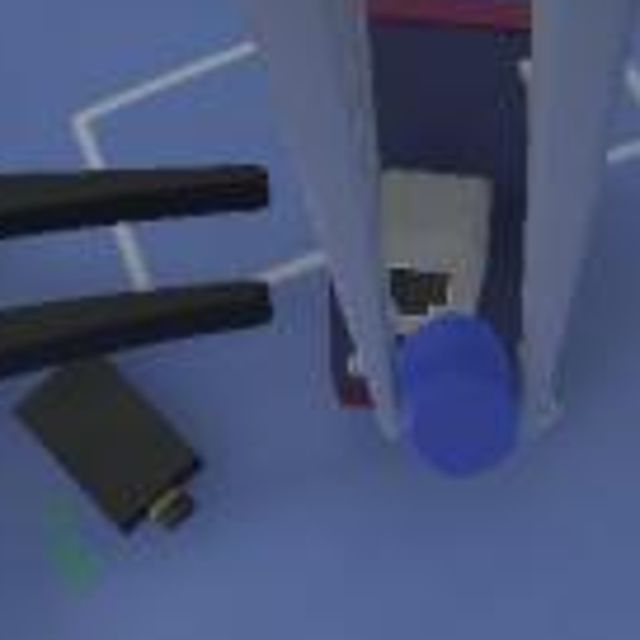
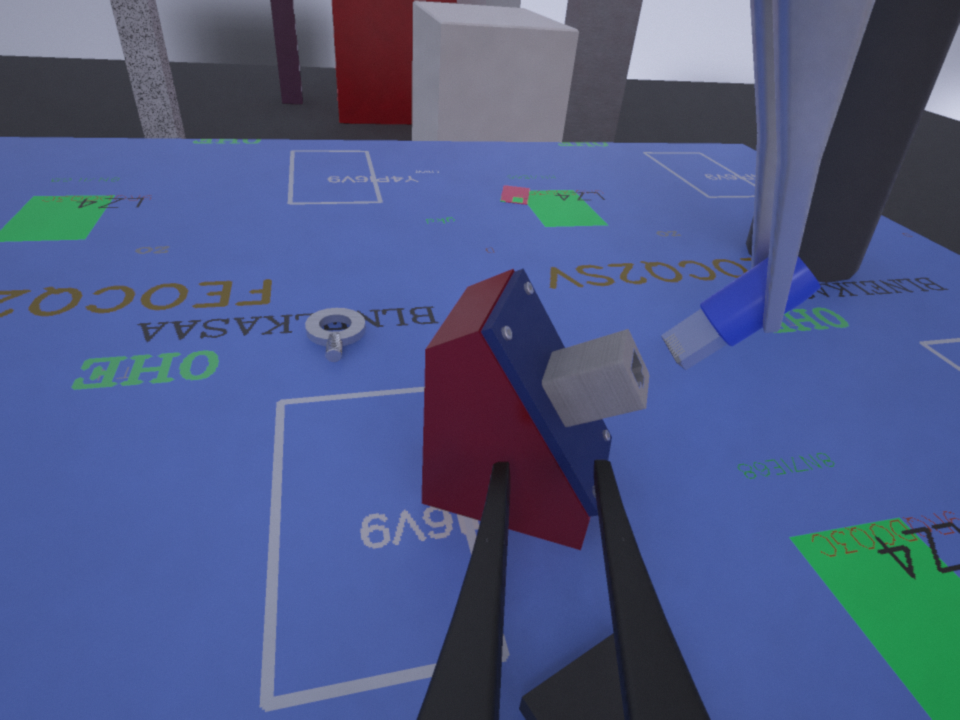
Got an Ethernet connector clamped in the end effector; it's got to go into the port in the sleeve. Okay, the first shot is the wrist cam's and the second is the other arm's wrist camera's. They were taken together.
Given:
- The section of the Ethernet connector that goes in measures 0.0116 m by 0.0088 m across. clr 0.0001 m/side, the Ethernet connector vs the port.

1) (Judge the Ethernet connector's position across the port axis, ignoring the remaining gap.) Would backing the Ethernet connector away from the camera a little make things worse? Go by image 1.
Yes
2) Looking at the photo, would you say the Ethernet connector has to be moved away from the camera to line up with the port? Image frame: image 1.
No
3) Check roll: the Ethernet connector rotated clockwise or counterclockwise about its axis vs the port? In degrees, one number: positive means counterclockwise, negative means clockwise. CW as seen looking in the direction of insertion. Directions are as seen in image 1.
32
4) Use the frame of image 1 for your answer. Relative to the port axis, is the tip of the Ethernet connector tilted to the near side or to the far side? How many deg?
Far side, 17 degrees
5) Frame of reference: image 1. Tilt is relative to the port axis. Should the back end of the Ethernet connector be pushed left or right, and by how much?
Left, 7°
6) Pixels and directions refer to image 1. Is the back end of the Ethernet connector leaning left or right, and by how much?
Right, 7°
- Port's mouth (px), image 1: (412, 286)
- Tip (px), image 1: (445, 333)
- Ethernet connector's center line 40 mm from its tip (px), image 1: (463, 418)
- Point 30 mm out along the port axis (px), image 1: (381, 381)
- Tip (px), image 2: (672, 353)
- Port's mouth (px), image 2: (636, 368)
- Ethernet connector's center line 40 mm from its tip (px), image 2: (792, 275)
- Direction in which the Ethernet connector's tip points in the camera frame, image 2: [-0.72, 0.55, 0.42]
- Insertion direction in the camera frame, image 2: [-0.83, 0.27, 0.49]
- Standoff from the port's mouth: 10.4 mm
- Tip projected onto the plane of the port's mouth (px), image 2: (640, 361)
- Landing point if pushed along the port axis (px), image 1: (453, 303)
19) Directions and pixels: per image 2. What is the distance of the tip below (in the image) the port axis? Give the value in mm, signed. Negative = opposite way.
-1.6
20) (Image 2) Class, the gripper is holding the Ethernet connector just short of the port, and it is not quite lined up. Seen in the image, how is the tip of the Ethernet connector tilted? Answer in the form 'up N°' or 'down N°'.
down 18°
